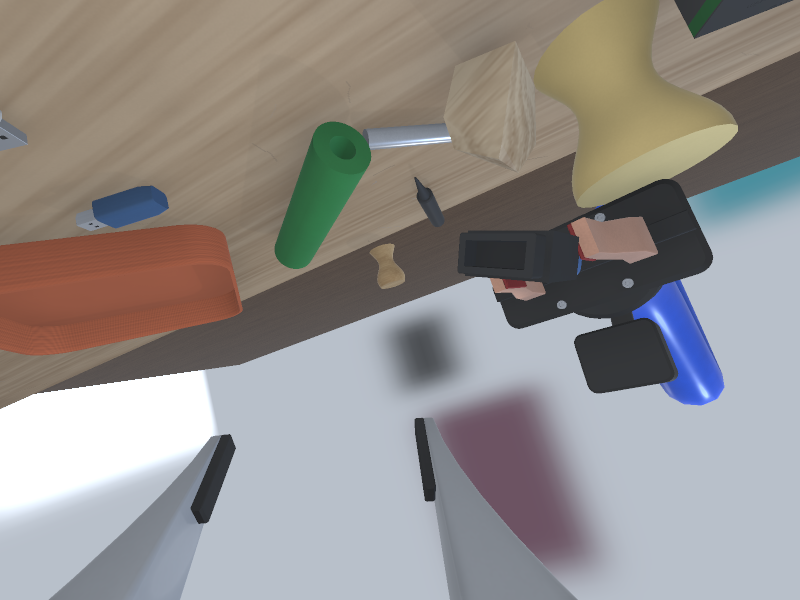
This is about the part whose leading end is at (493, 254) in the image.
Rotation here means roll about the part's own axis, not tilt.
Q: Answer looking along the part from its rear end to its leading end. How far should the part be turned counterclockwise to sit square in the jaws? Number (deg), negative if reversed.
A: -26

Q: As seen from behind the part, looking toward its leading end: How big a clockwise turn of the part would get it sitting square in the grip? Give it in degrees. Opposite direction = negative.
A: +26
